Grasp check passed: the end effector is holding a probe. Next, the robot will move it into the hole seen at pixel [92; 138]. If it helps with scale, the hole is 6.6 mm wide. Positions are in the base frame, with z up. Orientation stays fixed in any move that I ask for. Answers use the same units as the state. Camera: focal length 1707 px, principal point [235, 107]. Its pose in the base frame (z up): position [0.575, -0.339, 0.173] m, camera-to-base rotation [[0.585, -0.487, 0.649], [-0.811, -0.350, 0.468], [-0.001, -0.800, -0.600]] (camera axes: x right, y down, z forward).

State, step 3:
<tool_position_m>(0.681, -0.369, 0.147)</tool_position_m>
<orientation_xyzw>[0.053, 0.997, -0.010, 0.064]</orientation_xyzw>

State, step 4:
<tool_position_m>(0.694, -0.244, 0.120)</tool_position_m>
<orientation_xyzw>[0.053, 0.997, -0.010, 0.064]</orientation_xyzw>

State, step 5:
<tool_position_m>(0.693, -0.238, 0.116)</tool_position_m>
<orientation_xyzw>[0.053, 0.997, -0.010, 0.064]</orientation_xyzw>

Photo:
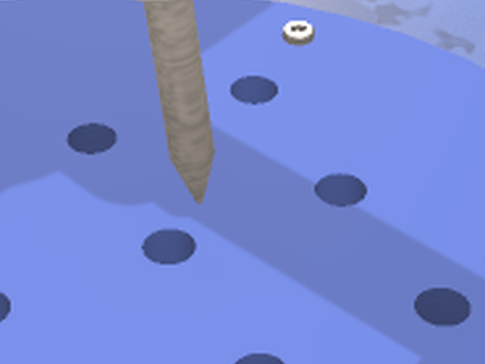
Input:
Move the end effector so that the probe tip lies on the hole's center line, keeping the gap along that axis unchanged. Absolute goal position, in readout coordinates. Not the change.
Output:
(0.697, -0.217, 0.116)
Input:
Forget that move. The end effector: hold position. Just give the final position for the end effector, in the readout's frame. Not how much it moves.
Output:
(0.693, -0.238, 0.116)
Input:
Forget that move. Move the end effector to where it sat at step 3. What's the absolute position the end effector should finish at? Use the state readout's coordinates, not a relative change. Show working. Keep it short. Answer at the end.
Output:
Now at (0.693, -0.238, 0.116)
Move by (-0.012, -0.131, 0.031)
x: 0.693 - 0.012 = 0.681
y: -0.238 - 0.131 = -0.369
z: 0.116 + 0.031 = 0.147
Final answer: (0.681, -0.369, 0.147)
